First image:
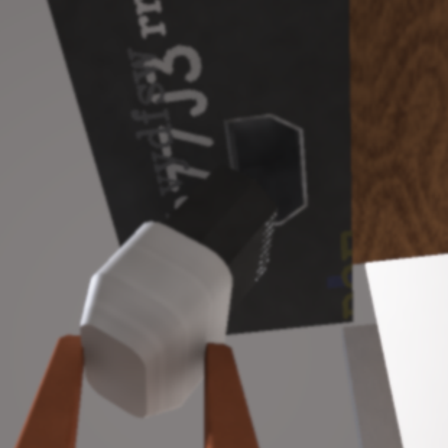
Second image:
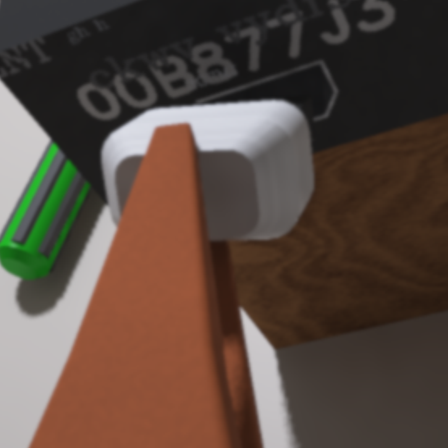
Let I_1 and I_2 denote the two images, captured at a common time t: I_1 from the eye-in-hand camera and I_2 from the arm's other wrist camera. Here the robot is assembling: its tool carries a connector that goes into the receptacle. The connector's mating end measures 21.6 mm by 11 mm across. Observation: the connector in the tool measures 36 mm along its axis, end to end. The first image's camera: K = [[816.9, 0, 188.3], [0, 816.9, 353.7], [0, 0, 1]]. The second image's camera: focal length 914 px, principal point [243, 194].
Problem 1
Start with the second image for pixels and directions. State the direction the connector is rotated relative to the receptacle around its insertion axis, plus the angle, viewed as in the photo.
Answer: clockwise, 13.5°

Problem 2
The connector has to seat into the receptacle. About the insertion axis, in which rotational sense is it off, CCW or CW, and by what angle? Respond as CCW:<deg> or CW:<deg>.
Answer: CW:13.5

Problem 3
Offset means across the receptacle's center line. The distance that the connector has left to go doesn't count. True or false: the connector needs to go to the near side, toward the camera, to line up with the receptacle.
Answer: False

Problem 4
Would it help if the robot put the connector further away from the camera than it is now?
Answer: Yes

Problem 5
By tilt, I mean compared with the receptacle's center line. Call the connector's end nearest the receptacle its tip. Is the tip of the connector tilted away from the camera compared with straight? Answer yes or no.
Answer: yes

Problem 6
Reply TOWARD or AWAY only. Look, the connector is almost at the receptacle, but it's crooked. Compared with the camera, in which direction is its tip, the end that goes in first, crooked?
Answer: AWAY

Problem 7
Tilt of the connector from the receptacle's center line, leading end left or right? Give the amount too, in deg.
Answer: Right, 12.2 degrees

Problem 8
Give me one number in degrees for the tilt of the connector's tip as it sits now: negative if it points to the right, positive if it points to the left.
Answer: -12.2°
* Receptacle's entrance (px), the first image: [268, 173]
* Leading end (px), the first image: [244, 224]
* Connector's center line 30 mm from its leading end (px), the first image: [138, 345]
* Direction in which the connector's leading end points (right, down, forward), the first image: [0.56, -0.68, 0.48]
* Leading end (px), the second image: [249, 132]
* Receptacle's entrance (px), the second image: [272, 105]
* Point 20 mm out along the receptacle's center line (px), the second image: [273, 192]
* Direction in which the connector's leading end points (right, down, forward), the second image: [0.23, -0.29, 0.93]
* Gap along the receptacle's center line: 10.0 mm
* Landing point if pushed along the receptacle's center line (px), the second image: [249, 90]
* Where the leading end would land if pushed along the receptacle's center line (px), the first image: [242, 187]
